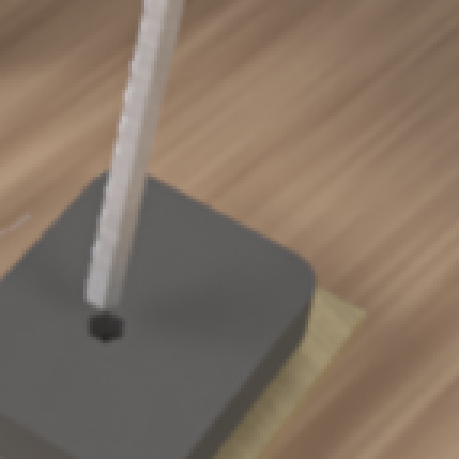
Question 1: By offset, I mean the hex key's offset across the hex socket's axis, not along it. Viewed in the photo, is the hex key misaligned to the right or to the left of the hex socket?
Left

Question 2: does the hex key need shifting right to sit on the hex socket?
yes

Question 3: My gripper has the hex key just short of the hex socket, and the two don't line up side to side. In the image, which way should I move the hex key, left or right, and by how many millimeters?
Right, 0.7 mm

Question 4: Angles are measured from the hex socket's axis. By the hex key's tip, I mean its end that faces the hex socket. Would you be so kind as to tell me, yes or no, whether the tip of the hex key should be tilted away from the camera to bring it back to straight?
Yes

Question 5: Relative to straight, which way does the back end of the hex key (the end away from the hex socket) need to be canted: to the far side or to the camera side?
Camera side

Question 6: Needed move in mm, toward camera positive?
0.7 mm

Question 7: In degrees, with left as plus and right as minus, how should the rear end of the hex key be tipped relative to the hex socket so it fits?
+5°

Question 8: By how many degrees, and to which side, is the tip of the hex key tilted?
5° to the left

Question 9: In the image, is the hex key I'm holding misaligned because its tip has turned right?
No
